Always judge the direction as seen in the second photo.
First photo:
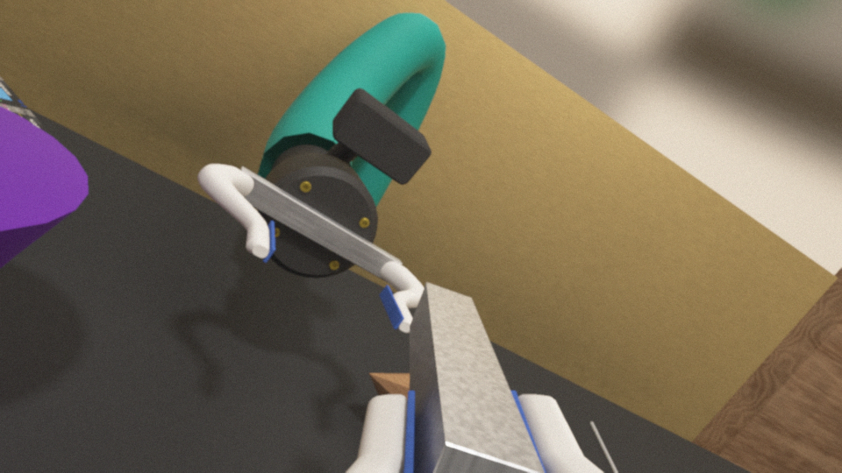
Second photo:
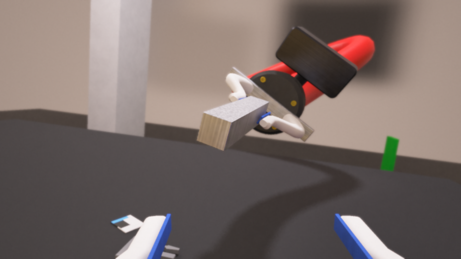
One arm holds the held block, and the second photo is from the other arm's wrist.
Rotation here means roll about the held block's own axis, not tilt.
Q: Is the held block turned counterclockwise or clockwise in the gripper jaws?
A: counterclockwise

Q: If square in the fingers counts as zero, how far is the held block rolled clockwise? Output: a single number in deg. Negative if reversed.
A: -20.2
